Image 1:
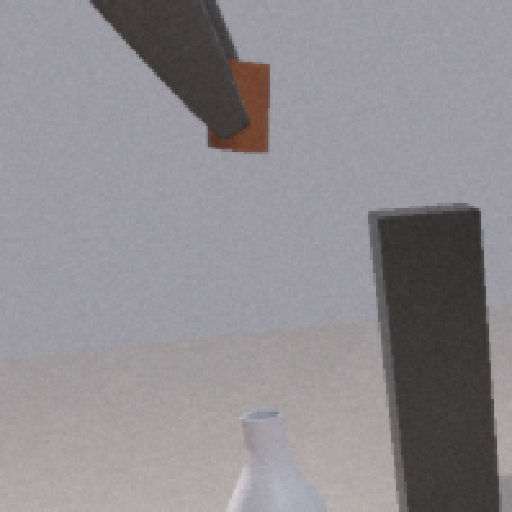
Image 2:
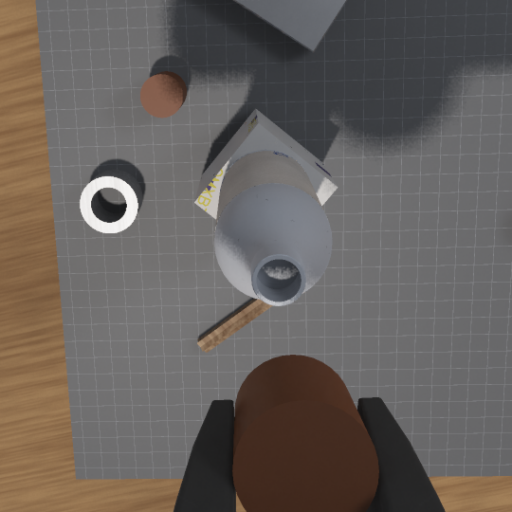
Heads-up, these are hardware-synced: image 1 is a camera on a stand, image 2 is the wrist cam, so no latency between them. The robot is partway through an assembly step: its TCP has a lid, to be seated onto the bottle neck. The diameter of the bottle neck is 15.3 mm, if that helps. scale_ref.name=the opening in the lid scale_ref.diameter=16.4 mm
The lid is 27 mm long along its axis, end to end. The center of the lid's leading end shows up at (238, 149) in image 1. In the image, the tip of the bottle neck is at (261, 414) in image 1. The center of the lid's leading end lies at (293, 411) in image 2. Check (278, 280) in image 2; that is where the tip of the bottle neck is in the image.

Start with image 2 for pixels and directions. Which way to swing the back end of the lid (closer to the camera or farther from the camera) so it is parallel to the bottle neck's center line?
farther

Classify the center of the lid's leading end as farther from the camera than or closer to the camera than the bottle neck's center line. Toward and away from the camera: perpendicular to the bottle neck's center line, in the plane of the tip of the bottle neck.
closer
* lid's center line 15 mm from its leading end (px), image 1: (238, 101)
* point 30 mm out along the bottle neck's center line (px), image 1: (249, 332)
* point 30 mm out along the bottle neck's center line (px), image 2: (284, 317)
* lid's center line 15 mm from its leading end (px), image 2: (299, 441)
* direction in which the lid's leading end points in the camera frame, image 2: [0.05, -0.09, 0.99]
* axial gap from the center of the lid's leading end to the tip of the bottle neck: 90.4 mm
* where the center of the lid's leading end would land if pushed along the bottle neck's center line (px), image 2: (272, 263)
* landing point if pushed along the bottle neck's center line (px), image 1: (276, 412)
